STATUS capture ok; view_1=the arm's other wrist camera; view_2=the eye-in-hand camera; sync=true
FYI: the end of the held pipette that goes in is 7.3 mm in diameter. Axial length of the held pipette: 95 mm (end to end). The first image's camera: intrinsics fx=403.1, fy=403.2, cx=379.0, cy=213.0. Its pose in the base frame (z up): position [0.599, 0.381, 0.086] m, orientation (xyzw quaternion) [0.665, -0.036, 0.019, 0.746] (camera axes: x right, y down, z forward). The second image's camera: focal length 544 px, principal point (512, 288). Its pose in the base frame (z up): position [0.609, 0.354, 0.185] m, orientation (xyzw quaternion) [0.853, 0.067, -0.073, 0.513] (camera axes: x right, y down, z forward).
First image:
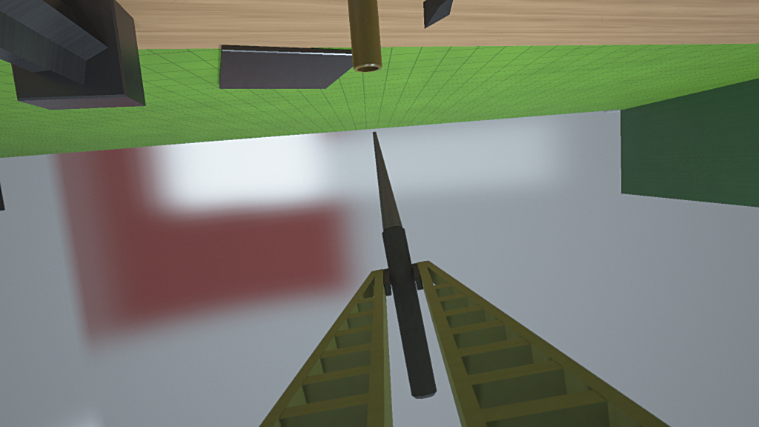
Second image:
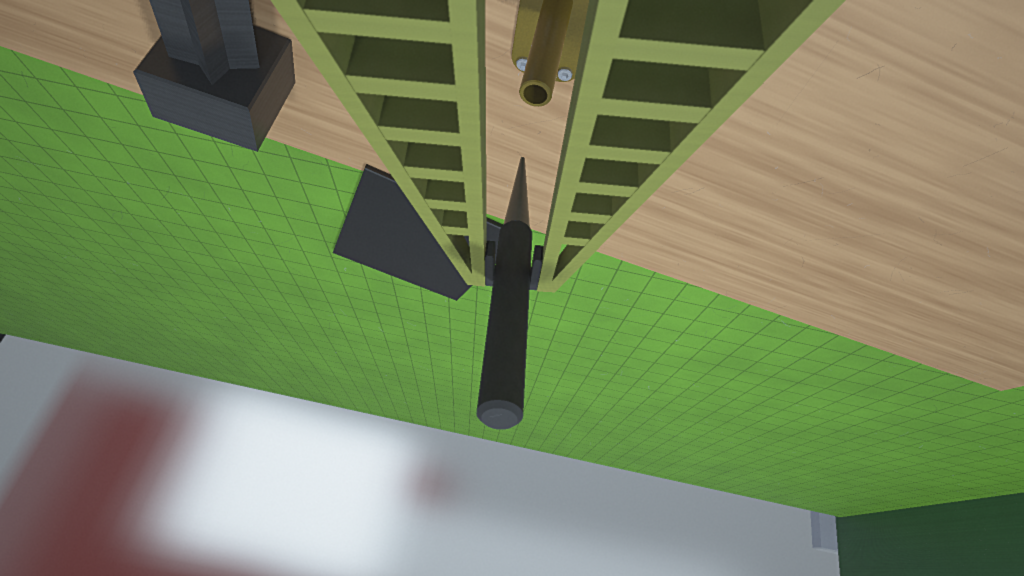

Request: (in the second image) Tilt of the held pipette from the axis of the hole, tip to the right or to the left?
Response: Left
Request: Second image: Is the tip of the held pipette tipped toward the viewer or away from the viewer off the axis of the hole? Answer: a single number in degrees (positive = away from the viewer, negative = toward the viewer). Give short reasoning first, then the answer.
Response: If it were straight, the held pipette would be seen about 49° from end-on
It's seen about 28° from end-on
Its rear end leans 49 - 28 = 21° toward the viewer, so its tip points away from the viewer
Final answer: 21
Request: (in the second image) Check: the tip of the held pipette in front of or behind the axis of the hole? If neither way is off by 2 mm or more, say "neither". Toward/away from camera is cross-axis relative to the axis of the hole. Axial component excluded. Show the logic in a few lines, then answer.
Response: The second image: tip at (522, 158), hole at (535, 94)
The first image: tip at (374, 132), hole at (367, 69)
Let g be the gap along the axis, d the offset away from the second image's camera, and s the offset to the right in the second image
s ≈ 1.0 mm
In the second image it looks 19.0 mm out along the axis: 0.68 g + 0.73 d = 19.0
In the first image it looks 22.9 mm out along the axis: 0.97 g + 0.23 d + 0.02 s = 22.9
Solving: g = 22.4 mm, d = 5.2 mm
Final answer: Behind
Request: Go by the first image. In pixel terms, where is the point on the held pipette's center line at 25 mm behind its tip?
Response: (386, 193)
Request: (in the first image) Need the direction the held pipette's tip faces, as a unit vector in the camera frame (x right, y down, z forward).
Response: [-0.18, -0.95, 0.25]
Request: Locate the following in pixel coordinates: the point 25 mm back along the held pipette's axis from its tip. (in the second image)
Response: (518, 203)
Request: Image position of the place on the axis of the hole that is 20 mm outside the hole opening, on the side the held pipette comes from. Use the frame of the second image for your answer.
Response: (523, 141)
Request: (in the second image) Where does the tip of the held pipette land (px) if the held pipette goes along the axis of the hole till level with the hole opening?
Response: (535, 107)
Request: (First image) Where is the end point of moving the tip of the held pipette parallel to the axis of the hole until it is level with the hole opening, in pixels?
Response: (369, 72)
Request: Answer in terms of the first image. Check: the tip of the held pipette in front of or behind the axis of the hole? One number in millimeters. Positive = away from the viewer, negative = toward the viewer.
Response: 5.3
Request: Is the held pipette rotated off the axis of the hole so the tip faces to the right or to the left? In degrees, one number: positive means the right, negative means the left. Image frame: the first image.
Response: -6
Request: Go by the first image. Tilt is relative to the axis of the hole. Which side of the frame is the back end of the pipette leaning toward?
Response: Right
